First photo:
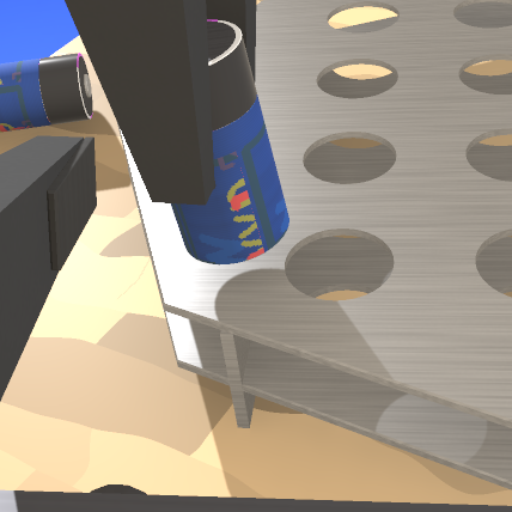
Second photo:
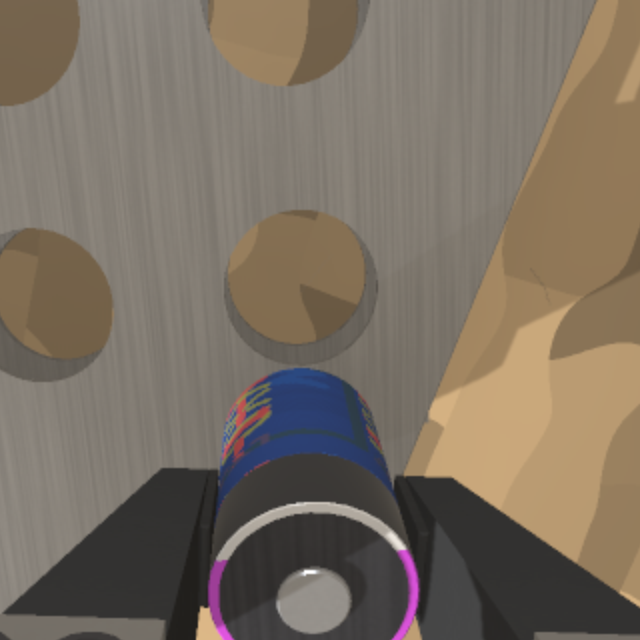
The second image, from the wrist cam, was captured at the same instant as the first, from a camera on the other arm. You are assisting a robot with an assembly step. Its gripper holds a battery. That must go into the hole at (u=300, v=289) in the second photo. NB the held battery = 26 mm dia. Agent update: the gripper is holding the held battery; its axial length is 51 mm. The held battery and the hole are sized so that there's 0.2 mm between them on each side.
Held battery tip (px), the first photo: (237, 230)
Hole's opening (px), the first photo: (338, 262)
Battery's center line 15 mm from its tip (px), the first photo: (221, 179)
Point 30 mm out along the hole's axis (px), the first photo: (330, 160)
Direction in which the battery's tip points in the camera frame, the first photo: [0.20, 0.83, 0.53]
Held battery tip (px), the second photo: (299, 440)
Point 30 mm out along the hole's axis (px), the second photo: (308, 317)
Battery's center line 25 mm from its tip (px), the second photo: (305, 506)
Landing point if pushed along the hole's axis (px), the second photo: (298, 426)
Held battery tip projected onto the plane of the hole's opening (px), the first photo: (241, 258)
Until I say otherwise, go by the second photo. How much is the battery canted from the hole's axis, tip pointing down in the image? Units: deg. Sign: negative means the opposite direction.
-6
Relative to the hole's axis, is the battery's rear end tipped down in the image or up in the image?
Down
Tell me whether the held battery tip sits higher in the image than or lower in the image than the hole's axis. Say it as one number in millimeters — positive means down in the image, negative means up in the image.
24.3
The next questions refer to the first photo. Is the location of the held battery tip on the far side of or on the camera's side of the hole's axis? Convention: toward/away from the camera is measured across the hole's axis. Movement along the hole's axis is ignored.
Far side
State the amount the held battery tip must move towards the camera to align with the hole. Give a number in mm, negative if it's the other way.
6.3
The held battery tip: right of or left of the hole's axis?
Left
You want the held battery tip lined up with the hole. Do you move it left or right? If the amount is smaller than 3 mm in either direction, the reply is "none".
Right
